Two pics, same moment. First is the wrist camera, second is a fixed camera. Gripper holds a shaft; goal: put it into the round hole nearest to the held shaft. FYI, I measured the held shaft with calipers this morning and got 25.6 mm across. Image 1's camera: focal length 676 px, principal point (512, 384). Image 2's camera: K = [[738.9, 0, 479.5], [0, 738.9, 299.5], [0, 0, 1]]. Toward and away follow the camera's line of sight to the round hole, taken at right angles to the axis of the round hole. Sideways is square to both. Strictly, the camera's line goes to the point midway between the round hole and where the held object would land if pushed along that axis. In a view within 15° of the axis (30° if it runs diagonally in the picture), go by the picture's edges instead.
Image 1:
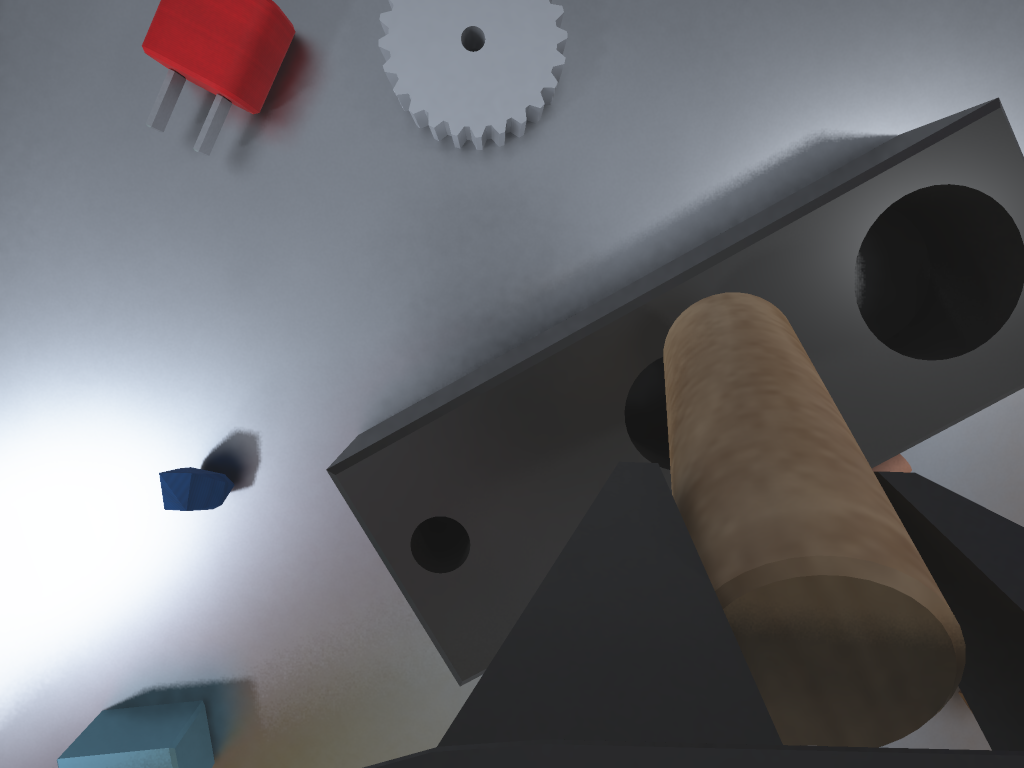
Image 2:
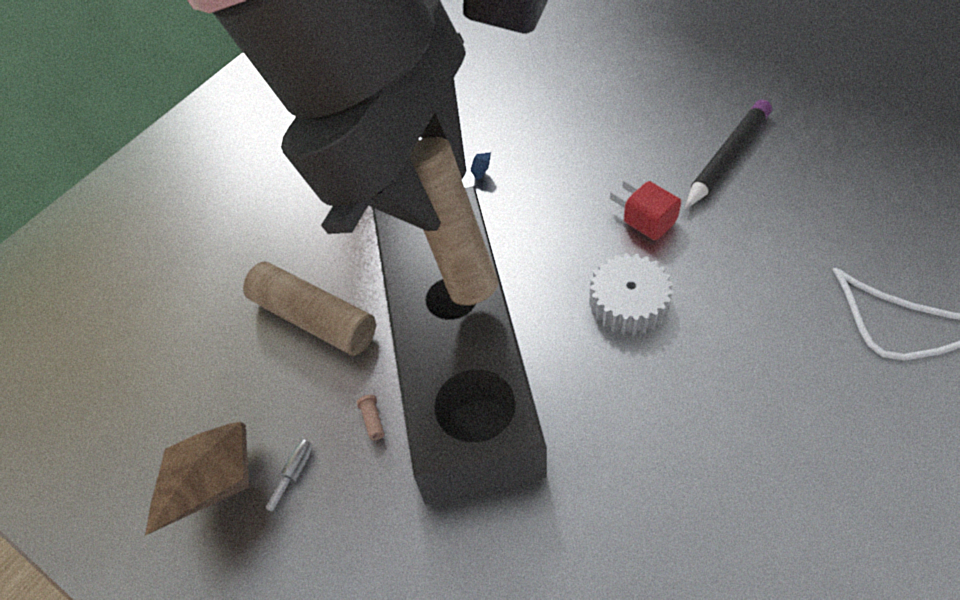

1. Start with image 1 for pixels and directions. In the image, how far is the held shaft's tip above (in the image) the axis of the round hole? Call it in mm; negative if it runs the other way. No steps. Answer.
15.7
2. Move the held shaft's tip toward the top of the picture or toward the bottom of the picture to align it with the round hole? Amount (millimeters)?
Down, 15.7 mm
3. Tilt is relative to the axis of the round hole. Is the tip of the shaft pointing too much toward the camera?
No
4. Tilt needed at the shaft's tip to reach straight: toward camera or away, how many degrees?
Toward, 3.6°
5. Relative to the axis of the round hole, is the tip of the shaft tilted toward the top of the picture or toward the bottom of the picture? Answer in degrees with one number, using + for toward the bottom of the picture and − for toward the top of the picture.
-20.1
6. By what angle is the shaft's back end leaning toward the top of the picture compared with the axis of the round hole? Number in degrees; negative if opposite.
-20.1
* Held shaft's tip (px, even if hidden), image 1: (727, 351)
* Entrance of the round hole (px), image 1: (685, 412)
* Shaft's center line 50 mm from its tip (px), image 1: (767, 488)
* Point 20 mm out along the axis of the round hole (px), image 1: (712, 430)
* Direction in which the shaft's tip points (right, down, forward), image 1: [0.18, -0.42, 0.89]
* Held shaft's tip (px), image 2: (474, 289)
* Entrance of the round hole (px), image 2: (451, 298)
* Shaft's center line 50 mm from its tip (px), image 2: (443, 208)
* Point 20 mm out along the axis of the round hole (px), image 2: (447, 275)
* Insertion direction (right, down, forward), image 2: [0.08, 0.57, 0.82]
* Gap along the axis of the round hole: 17.4 mm
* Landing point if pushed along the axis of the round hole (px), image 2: (477, 309)
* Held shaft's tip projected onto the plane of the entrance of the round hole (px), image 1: (701, 344)
